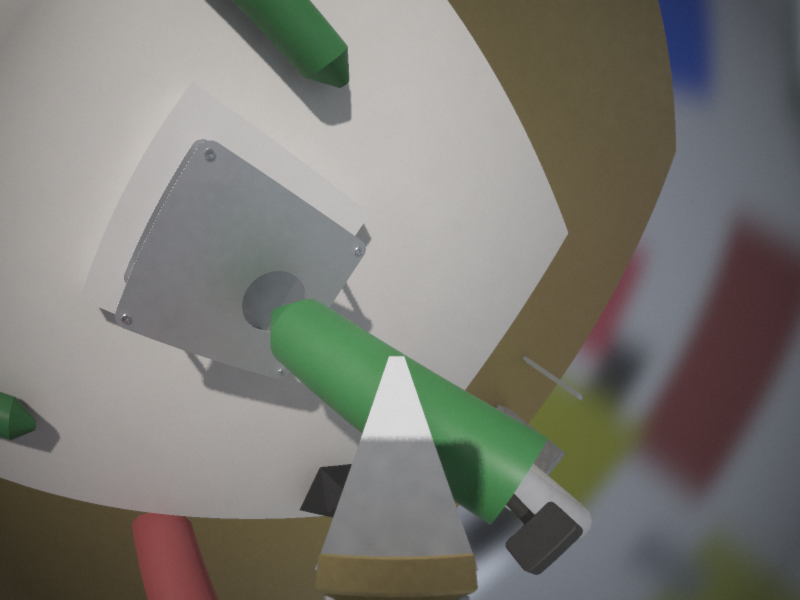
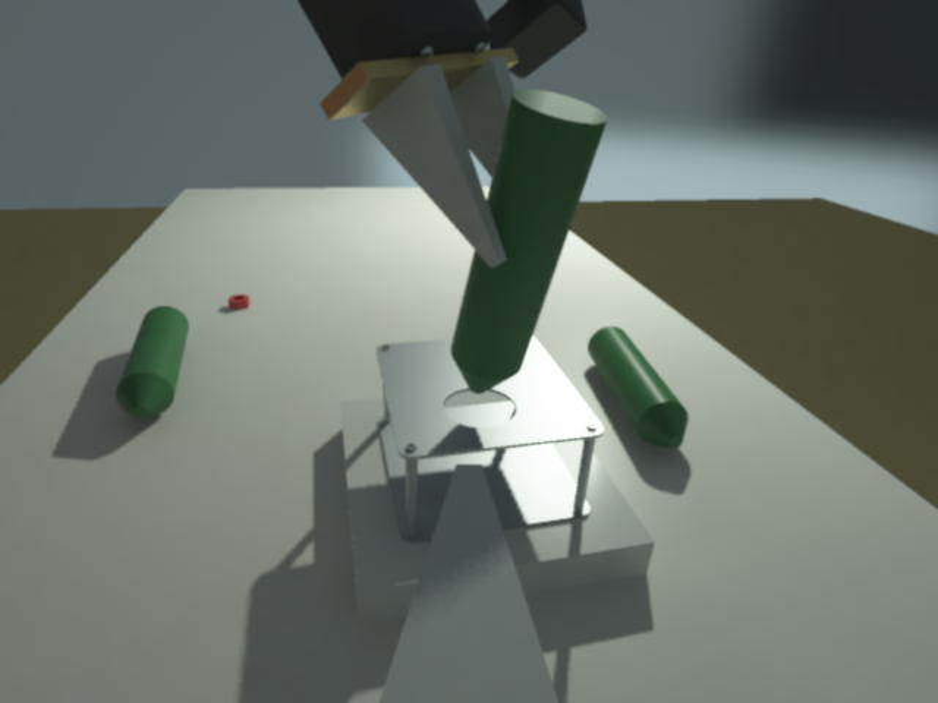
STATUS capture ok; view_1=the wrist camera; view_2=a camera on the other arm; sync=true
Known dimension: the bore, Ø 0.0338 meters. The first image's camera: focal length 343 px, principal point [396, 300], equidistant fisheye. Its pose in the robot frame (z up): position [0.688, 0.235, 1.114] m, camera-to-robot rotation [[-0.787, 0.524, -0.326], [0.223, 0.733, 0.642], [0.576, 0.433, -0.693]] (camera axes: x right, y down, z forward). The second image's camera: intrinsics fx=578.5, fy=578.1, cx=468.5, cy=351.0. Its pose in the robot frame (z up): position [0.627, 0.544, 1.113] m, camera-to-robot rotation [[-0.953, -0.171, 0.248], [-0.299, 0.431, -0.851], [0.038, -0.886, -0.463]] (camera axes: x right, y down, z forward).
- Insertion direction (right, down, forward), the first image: [-0.58, -0.43, 0.69]
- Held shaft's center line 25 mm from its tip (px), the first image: [309, 338]
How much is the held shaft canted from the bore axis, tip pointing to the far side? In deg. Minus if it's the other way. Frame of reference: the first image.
-7.1
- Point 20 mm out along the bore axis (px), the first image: [287, 322]
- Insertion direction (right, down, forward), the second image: [-0.04, 0.89, 0.46]
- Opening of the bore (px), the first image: [274, 302]
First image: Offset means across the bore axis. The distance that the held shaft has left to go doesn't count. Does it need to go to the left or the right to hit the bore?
right
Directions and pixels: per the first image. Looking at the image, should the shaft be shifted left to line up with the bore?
No
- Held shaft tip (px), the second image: [477, 388]
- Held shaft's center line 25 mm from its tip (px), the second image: [489, 344]
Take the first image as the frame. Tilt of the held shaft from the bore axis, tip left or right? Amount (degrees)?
Left, 12.1 degrees
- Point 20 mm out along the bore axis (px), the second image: [482, 368]
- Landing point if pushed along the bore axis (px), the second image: [476, 406]
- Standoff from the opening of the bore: 9.7 mm
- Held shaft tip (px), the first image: [277, 314]
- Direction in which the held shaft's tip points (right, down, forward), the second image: [-0.21, 0.77, 0.60]
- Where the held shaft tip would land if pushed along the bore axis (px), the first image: [272, 305]
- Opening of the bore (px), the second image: [480, 406]
